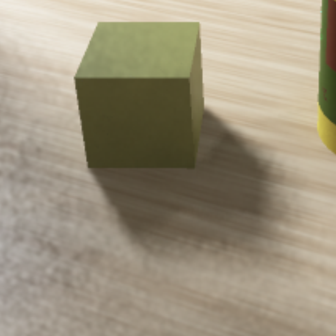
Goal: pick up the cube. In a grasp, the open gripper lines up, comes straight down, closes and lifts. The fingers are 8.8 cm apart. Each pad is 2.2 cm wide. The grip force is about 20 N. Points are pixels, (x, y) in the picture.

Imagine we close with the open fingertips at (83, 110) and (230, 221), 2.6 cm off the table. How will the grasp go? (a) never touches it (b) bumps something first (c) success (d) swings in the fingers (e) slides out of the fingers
b
